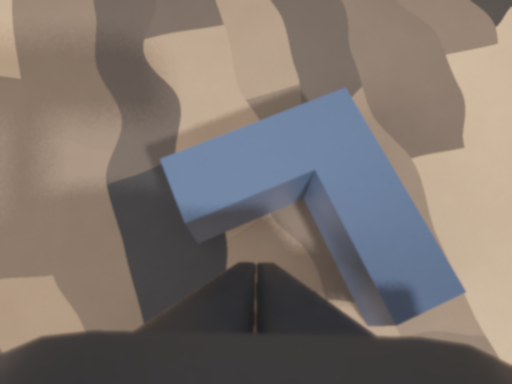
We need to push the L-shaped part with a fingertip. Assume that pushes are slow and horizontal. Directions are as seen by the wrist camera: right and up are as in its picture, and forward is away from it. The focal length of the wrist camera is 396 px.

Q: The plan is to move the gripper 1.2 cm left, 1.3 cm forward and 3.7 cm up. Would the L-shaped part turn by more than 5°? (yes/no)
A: yes

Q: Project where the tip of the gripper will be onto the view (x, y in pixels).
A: (222, 153)

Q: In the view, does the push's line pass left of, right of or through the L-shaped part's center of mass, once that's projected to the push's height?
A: Left of it

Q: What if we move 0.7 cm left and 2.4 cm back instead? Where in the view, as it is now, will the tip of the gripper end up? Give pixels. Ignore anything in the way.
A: (228, 286)

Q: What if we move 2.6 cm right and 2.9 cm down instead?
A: (339, 359)
